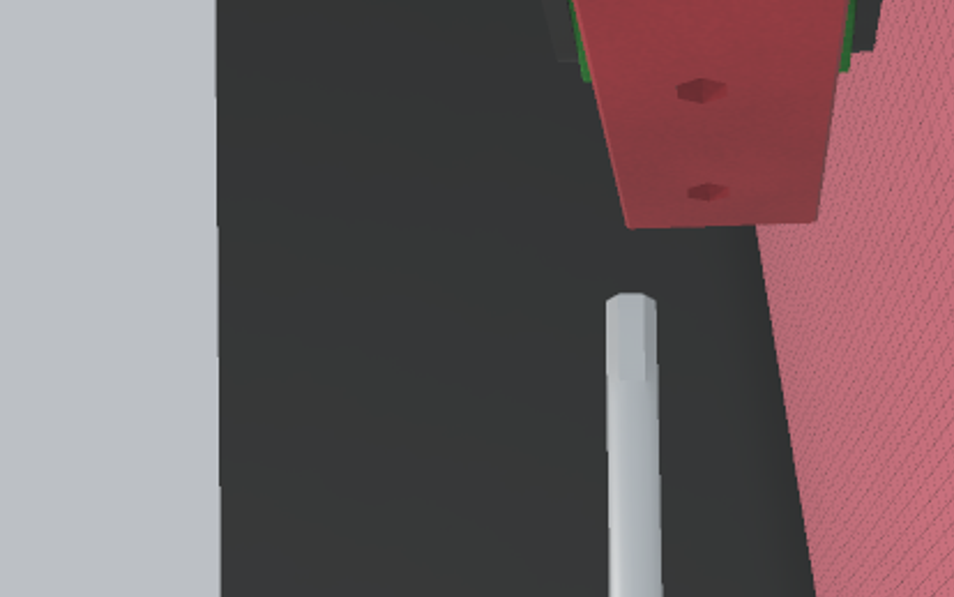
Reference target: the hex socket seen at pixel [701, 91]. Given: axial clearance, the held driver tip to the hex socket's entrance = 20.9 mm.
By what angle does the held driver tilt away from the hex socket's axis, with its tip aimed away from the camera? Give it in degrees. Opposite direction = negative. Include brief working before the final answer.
If it were straight, the held driver would be seen about 72° from end-on
It's seen about 72° from end-on
Its tail end leans 72 - 72 = 0°
=> 0
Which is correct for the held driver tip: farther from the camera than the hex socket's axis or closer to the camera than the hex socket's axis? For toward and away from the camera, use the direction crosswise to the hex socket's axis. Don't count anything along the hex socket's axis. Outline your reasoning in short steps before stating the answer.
Tip at (630, 298), hex socket at (701, 91)
Gap along the axis ≈ 20.9 mm
Pushed straight in, it lands at (627, 121)
Its miss has a component of 29.7 px farther from the camera
Scale that way ≈ 3.98 px/mm
Offset = 29.7 / 3.98 = 7.5 mm
=> Farther
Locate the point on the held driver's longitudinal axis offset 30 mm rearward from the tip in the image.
(635, 567)
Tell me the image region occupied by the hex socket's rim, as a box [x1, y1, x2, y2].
[676, 78, 726, 103]
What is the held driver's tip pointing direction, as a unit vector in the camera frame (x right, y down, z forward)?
[-0.03, -0.99, 0.16]
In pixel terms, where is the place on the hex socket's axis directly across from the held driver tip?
(706, 276)
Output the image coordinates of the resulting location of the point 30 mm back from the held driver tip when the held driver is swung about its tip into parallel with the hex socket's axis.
(635, 567)
